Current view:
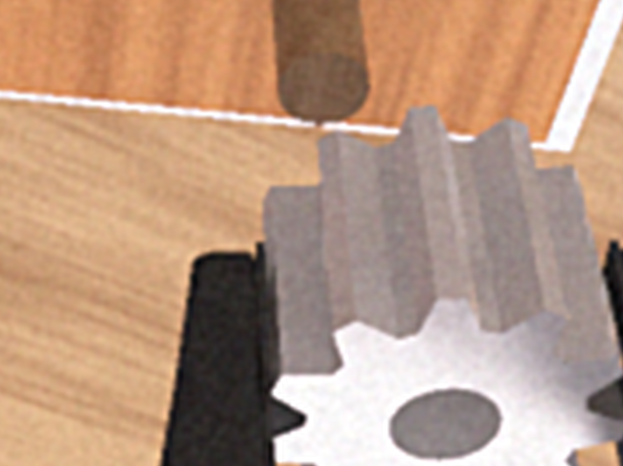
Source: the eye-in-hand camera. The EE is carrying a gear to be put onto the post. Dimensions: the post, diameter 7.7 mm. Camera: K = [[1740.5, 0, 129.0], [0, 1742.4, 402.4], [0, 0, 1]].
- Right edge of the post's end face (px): [370, 82]
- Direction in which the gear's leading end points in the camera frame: [0.01, -0.76, 0.65]
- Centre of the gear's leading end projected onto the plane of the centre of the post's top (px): [400, 100]
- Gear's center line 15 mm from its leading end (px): [438, 379]
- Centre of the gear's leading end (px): [418, 234]
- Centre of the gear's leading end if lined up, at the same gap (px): [336, 222]
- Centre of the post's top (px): [323, 89]

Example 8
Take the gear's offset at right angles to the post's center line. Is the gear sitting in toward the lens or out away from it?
out

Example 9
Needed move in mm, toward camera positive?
2 mm
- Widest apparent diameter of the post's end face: 93 px
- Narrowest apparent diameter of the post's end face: 72 px
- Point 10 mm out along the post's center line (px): [331, 170]
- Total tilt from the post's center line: 0 deg
